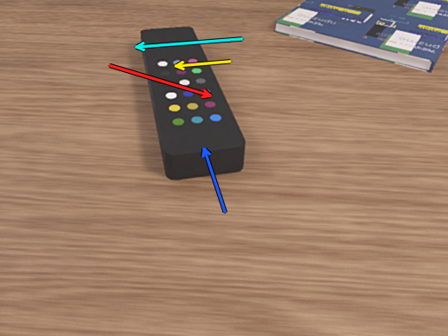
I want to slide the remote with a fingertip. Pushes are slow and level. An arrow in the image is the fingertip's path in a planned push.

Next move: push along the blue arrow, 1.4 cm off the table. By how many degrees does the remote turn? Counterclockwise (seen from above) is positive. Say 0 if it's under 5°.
0
